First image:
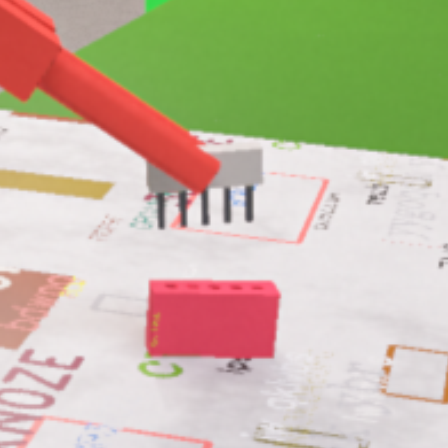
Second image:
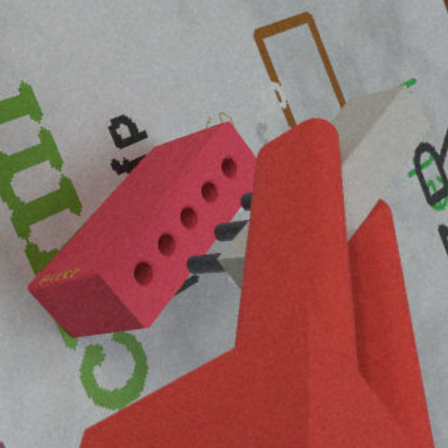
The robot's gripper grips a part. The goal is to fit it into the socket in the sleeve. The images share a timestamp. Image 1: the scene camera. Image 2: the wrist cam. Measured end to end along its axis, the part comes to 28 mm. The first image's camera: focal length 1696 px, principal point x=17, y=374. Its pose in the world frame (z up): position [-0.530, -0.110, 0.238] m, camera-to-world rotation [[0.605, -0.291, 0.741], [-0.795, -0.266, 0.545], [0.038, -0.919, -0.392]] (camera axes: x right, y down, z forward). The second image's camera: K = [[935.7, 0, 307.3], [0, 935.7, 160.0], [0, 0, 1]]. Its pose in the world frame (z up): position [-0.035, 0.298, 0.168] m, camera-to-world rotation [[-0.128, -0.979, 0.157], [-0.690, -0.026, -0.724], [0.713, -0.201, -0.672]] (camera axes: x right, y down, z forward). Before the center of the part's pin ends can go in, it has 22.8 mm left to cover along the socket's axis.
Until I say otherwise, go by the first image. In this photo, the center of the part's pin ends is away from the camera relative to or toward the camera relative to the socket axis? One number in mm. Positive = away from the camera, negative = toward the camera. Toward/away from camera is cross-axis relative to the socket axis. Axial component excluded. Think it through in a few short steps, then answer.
The first image: leading end at x=205, y=224, socket at x=214, y=286
The second image: leading end at x=247, y=202, socket at x=190, y=217
Let g be the gap along the axis, d the offset away from the first image's camera, and s the offset to the right in the first image
s ≈ -5.2 mm
In the first image it looks 22.1 mm out along the axis: 0.94 g + 0.34 d = 22.1
In the second image it looks -0.2 mm across the axis (down is positive): -0.94 d - 0.34 s = -0.2
Solving: g = 22.8 mm, d = 2.1 mm
Final answer: 2.1

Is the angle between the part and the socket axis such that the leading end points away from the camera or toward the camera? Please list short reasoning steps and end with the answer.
If it were straight, the part would be seen about 72° from end-on
It's seen about 71° from end-on
Its rear end leans 72 - 71 = 1° toward the camera, so its leading end points away from the camera
Final answer: away

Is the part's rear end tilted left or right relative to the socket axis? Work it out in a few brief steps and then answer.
Leading end at x=205, y=224
20 mm back along its center line: x=204, y=171
If it were straight, that would be at x=210, y=171
The difference has a component of 5.7 px left
At about 2.8 px/mm, that's 5.7 / 2.8 = 2.0 mm
Its rear end leans asin(2.0 / 20) = 6° that way, so its leading end points right
Final answer: left

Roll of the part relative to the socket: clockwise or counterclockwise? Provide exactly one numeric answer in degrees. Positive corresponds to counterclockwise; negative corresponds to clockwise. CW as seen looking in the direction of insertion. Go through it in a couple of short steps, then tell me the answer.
Across its leading end, its midline runs from x=157, y=228 to x=253, y=220
Matched to the socket, that would run from x=157, y=228 to x=253, y=220
So it's rolled about 0°
Final answer: 0
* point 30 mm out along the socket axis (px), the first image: x=221, y=208
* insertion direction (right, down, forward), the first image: [-0.04, 0.92, 0.39]
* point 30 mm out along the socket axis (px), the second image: x=297, y=190
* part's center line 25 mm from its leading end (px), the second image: x=345, y=186
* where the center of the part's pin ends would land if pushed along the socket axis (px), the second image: x=168, y=222
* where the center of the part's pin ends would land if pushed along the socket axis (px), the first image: x=200, y=283
